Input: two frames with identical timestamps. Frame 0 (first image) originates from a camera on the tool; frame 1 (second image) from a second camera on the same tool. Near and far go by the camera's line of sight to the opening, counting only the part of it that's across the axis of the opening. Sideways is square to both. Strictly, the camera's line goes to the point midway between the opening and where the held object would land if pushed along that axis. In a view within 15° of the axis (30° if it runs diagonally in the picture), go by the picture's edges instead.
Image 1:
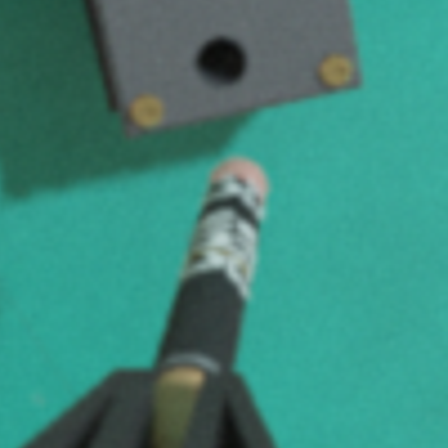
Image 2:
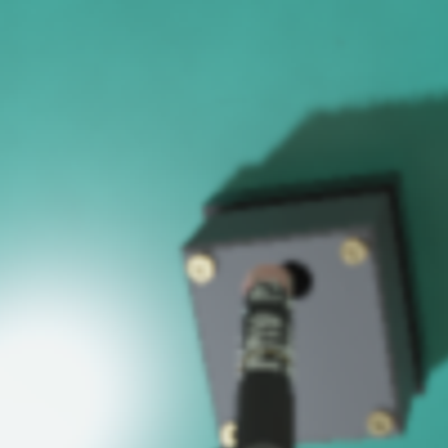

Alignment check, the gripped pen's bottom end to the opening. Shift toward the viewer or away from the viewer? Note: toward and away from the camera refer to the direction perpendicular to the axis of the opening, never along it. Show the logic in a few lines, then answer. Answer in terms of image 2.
Image 2: leading end at (268,284), opening at (293,280)
Image 1: leading end at (237,185), opening at (221,62)
Let g be the gap along the axis, d the offset away from image 2's camera, and s the offset to the right in image 2
s ≈ -4.4 mm
In image 2 it looks 3.4 mm out along the axis: 0.35 g + 0.93 d + 0.02 s = 3.4
In image 1 it looks 20.1 mm out along the axis: 0.24 g - 0.54 d - 0.81 s = 20.1
Solving: g = 41.9 mm, d = -12.0 mm
Answer: away
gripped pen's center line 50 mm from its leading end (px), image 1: (214,283)
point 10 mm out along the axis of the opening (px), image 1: (227,73)
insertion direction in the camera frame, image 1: [-0.18, -0.33, 0.93]
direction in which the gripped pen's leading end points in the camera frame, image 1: [0.01, -0.32, 0.95]
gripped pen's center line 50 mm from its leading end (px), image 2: (265,376)
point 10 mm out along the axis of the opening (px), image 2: (285,293)
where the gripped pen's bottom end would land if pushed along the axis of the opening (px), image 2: (302,231)
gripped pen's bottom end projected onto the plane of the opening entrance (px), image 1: (211,125)
